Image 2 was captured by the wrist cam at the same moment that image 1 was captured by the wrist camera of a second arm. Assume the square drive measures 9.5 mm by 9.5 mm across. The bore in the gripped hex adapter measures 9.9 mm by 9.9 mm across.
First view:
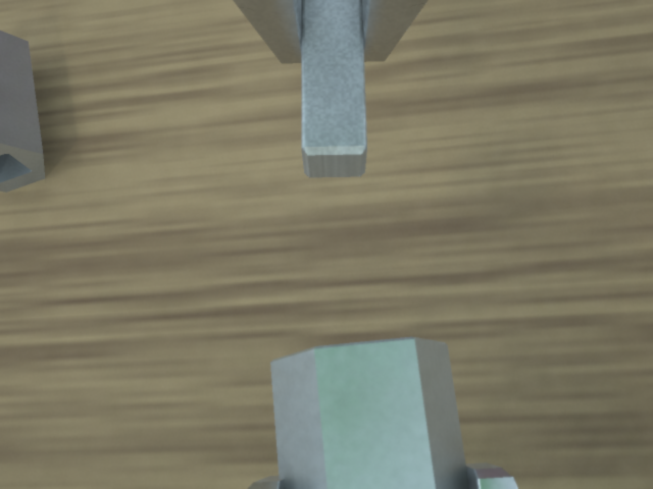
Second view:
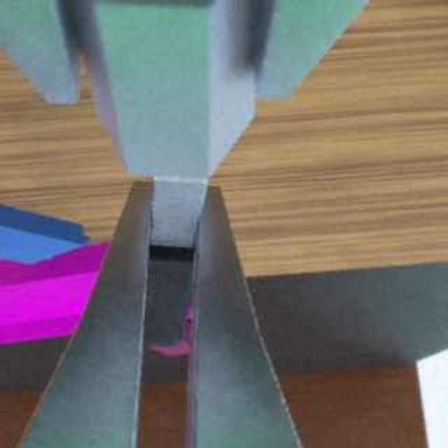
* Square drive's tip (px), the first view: (334, 166)
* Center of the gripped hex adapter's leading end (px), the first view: (359, 350)
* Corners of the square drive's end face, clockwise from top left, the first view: (306, 154), (362, 153), (360, 177), (309, 178)
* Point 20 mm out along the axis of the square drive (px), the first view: (336, 297)
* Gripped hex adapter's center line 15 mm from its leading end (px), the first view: (373, 479)
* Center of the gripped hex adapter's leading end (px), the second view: (173, 114)
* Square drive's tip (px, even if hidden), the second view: (182, 154)
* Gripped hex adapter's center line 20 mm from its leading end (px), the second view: (167, 26)
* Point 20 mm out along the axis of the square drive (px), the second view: (191, 98)
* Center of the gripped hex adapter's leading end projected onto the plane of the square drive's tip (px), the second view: (165, 193)
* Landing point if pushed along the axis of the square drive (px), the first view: (353, 143)
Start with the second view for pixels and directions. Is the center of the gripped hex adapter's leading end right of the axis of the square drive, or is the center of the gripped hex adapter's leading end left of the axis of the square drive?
Left
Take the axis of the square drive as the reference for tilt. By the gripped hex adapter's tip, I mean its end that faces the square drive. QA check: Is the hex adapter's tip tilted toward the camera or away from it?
The tip is tilted 2.2° toward the camera.
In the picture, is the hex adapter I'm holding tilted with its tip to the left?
No
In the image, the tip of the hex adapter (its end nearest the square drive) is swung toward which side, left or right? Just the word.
right
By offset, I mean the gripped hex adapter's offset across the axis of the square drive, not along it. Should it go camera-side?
No.
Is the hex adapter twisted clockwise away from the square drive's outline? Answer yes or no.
No
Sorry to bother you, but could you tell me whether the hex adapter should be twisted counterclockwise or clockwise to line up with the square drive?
Clockwise
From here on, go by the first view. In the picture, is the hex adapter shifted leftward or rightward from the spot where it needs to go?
It's shifted rightward.
